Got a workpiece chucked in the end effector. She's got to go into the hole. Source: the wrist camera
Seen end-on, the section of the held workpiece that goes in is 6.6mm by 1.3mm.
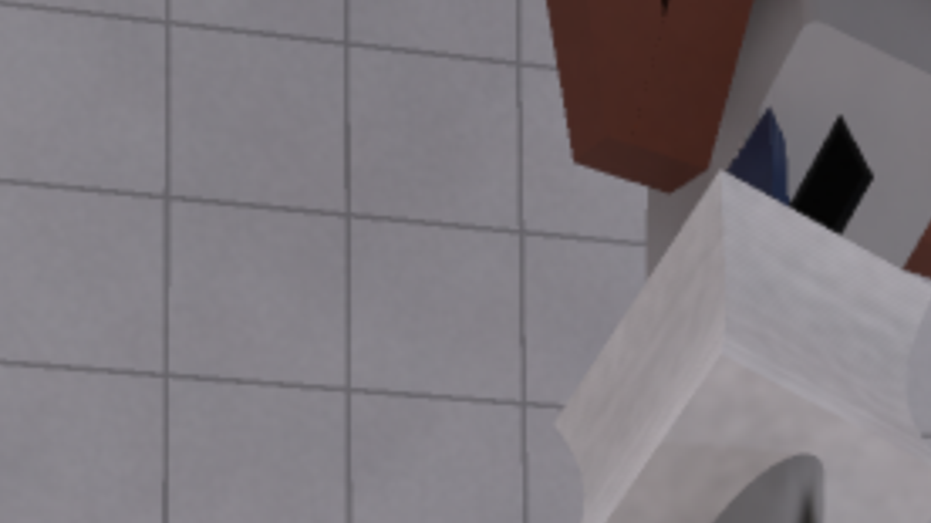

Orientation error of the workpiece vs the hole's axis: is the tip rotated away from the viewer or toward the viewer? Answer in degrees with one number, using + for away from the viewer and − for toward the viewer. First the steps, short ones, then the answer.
If it were straight, the workpiece would be seen about 24° from end-on
It's seen about 26° from end-on
Its tail end leans 26 - 24 = 2° away from the viewer, so its tip points toward the viewer
Answer: -2
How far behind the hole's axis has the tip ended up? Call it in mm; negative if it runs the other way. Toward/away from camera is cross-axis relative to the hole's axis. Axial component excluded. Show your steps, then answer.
Tip at (738, 180), hole at (814, 222)
Gap along the axis ≈ 0.2 mm
Pushed straight in, it lands at (738, 177)
Its miss has a component of 50.5 px toward the viewer
Scale that way ≈ 23.95 px/mm
Offset = 50.5 / 23.95 = 2.1 mm
Answer: -2.1
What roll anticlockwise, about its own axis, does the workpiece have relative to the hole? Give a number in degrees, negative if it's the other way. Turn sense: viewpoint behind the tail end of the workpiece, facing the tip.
-5
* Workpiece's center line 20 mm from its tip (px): (742, 446)
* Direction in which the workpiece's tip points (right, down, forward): [0.03, -0.61, 0.79]
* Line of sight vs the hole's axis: 25°
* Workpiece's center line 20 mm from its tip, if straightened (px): (750, 431)
